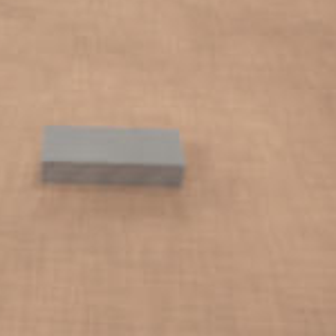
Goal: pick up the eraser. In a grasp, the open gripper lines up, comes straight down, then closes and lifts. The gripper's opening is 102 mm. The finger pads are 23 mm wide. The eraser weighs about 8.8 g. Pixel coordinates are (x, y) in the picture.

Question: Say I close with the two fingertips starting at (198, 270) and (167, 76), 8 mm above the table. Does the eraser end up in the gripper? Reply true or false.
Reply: true
